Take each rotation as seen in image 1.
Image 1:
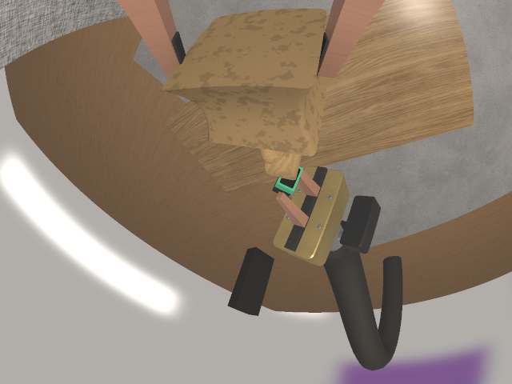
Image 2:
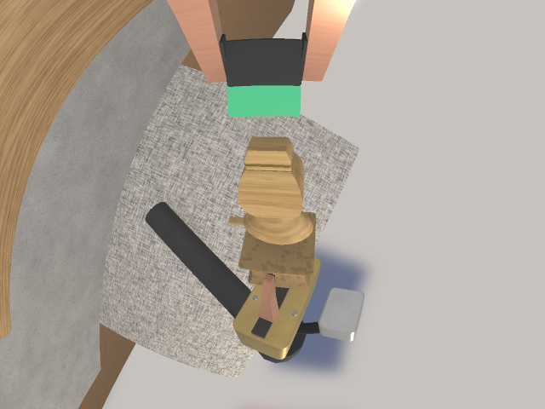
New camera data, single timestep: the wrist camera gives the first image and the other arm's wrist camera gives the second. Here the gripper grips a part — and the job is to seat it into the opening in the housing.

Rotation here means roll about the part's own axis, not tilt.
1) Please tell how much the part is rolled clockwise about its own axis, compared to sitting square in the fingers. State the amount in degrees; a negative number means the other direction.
15.9
